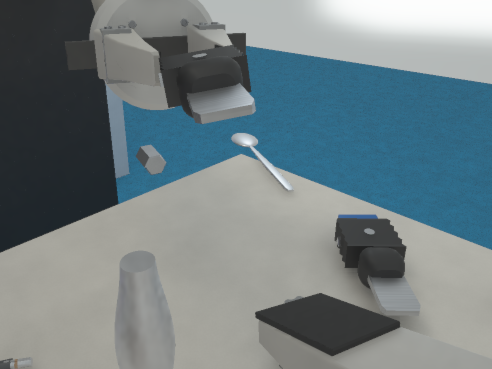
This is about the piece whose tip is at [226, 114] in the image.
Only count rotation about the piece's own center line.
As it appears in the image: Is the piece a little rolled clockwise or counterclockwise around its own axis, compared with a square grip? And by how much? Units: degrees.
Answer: 8.3° counterclockwise
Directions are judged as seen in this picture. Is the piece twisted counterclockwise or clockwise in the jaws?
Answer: counterclockwise
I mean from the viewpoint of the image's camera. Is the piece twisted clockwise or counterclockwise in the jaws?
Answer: counterclockwise
